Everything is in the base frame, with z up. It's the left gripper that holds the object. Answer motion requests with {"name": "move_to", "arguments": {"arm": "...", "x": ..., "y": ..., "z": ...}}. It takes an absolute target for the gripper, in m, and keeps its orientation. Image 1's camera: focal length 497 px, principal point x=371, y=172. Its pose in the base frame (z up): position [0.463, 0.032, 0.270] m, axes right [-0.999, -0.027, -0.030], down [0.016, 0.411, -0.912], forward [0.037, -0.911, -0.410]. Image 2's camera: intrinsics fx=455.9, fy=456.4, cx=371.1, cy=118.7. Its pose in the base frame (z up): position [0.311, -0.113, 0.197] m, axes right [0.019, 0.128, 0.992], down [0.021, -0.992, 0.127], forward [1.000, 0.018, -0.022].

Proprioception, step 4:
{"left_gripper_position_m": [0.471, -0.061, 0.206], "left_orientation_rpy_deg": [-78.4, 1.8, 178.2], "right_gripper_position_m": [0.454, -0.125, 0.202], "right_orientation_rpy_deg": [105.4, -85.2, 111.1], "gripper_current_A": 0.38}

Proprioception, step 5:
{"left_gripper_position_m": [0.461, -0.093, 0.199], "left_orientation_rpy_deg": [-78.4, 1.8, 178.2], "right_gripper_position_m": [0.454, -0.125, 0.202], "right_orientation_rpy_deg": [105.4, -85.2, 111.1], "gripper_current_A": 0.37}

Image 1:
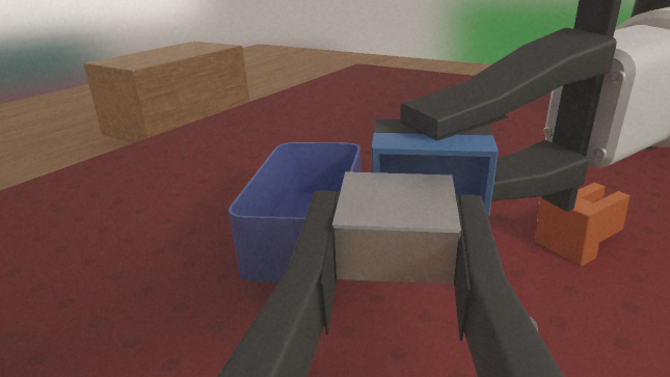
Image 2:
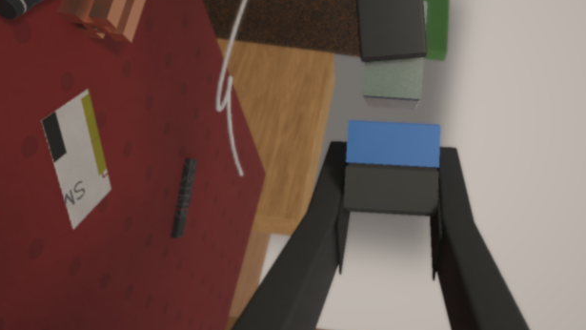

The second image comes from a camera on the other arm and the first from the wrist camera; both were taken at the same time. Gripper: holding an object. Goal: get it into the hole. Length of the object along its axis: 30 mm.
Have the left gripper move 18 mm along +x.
{"name": "move_to", "arguments": {"arm": "left", "x": 0.479, "y": -0.093, "z": 0.199}}
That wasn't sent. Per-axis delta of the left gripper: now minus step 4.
[-0.010, -0.032, -0.007]
